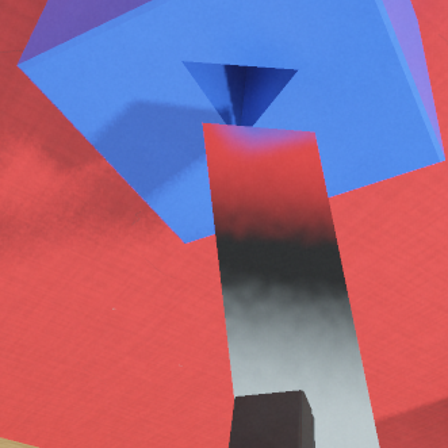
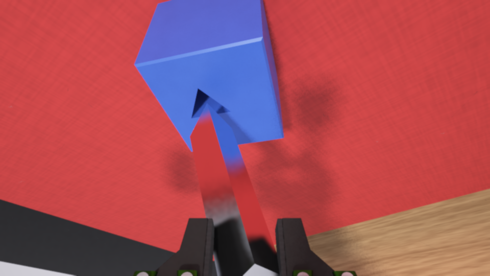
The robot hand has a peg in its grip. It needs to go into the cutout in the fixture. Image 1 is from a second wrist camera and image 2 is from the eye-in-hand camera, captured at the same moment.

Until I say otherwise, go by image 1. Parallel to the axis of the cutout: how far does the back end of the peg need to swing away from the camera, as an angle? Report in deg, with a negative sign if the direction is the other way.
-13
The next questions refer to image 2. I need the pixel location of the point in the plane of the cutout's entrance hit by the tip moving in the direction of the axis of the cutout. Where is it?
x=211, y=103
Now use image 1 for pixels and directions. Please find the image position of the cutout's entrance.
x=239, y=93
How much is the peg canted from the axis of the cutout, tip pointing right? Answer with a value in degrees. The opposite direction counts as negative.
-11
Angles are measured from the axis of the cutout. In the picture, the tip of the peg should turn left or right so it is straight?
right
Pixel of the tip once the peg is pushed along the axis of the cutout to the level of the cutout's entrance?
x=255, y=102
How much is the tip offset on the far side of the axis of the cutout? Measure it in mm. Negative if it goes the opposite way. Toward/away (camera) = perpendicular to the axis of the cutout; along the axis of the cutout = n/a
2
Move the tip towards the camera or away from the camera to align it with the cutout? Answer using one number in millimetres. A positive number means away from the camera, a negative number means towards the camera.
-2
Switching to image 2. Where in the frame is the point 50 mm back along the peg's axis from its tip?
x=230, y=195
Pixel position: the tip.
x=209, y=123
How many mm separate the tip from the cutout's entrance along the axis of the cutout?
16 mm
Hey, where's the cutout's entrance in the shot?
x=206, y=106
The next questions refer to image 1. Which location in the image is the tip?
x=251, y=147
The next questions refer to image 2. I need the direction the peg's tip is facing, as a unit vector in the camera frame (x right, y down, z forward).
[-0.27, -0.68, 0.69]
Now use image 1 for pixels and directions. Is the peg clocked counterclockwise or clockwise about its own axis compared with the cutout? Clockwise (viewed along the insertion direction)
clockwise
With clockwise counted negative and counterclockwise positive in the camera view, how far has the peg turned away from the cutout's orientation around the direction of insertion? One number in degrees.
-13°
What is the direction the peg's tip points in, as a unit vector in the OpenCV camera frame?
[-0.16, -0.89, 0.42]
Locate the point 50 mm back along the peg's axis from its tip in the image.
x=284, y=366
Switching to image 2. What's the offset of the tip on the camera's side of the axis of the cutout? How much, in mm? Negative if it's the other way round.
3
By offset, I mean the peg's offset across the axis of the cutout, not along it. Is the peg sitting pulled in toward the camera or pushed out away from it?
Pulled in toward the camera, 3 mm.
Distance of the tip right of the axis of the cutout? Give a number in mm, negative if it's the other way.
3
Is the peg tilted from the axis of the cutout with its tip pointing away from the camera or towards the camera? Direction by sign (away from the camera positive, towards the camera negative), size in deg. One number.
9
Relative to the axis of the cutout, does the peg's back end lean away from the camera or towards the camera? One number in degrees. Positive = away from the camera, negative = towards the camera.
-9
